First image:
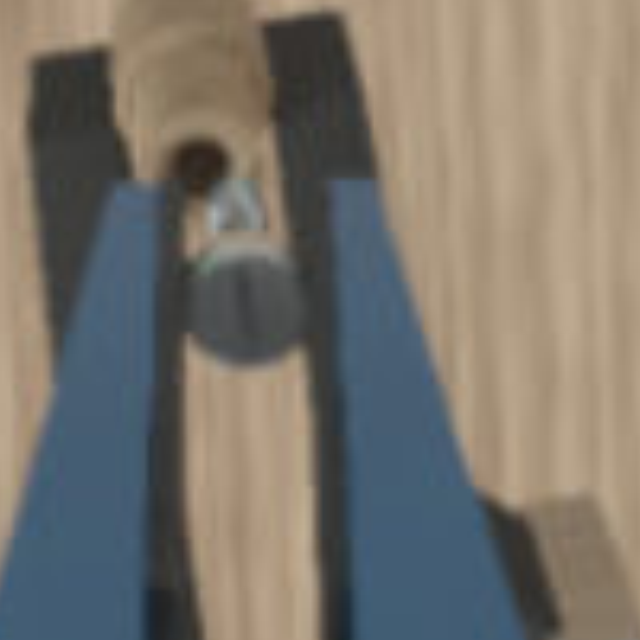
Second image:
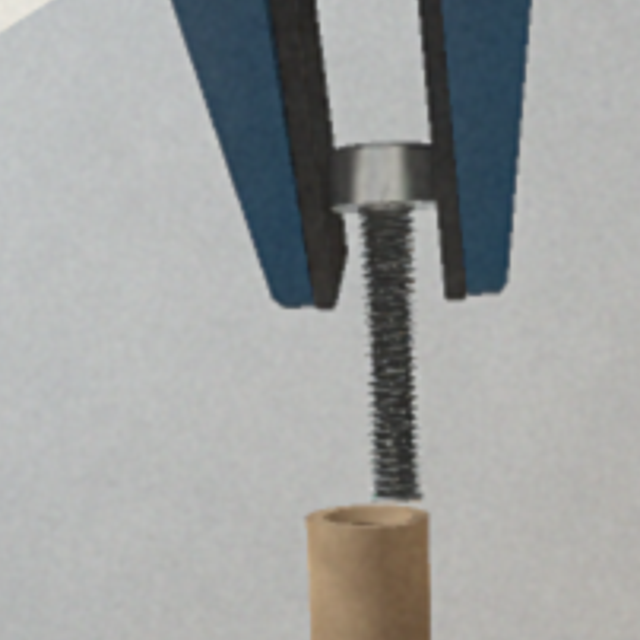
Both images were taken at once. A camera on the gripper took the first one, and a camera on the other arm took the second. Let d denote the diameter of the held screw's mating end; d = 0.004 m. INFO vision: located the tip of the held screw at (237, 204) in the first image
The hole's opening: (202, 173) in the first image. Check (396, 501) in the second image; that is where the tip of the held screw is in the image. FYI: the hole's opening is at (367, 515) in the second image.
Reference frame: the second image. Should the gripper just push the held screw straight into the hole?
Not yet. Tilt the held screw's rear end 6° closer to the camera, pivoting on its tip. Move the held screw 2 mm left and 2 mm farther from the camera. Then slide it straight in.

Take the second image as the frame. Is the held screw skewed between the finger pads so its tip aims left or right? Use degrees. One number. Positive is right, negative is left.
-1
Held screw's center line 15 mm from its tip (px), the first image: (243, 270)
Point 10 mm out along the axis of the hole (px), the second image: (364, 371)
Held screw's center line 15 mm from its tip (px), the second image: (388, 276)
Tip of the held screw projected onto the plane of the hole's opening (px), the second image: (397, 520)
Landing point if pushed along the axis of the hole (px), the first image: (236, 196)

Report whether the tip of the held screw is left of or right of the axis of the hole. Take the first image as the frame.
Right

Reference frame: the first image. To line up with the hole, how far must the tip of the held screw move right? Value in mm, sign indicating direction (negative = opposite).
-2
